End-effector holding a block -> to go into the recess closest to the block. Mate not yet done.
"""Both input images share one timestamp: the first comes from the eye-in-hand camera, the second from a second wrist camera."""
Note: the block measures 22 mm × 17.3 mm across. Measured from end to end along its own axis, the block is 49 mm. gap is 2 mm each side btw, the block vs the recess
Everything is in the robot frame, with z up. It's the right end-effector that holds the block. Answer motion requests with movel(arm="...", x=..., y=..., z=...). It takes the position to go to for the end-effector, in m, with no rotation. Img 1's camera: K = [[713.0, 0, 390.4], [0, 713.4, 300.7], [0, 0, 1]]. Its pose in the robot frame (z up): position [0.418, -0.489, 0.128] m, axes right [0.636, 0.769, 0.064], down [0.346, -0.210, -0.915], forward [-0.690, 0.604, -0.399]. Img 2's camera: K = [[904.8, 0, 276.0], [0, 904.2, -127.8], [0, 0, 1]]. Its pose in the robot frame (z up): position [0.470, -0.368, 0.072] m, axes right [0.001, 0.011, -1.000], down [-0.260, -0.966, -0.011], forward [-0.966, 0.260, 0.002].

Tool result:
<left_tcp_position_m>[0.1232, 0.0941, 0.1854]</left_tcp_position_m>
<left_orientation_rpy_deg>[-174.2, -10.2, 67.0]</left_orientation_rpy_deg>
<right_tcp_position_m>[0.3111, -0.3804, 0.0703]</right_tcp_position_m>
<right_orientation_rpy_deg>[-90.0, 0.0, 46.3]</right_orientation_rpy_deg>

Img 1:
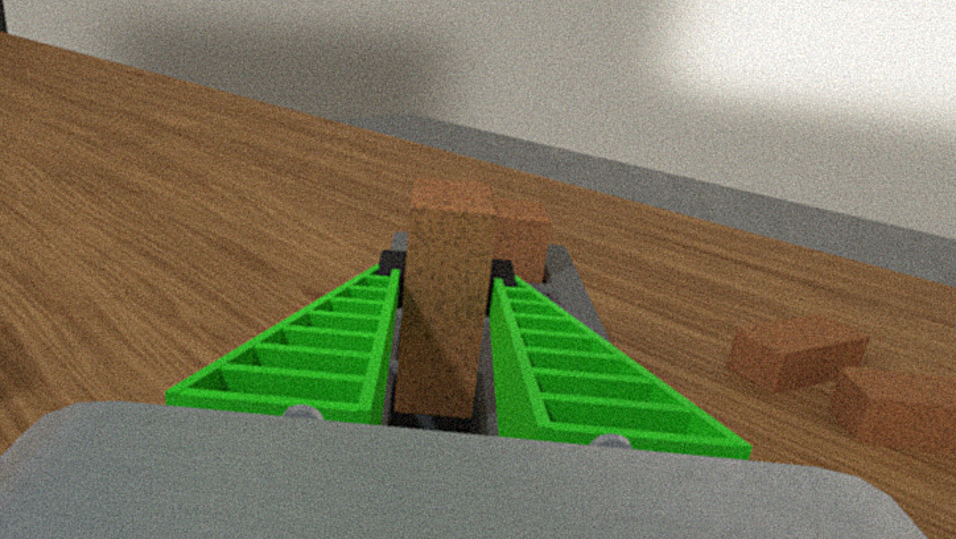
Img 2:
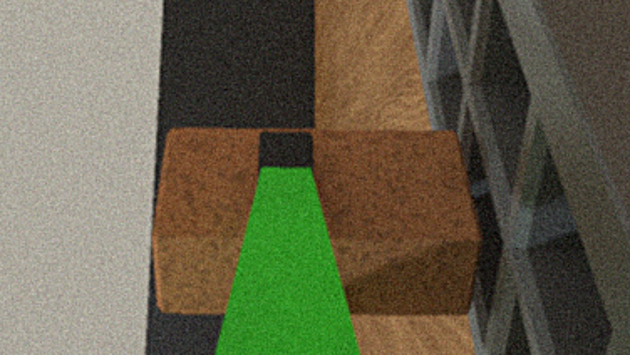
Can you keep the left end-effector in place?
movel(arm="left", x=0.1232, y=0.0941, z=0.1854)
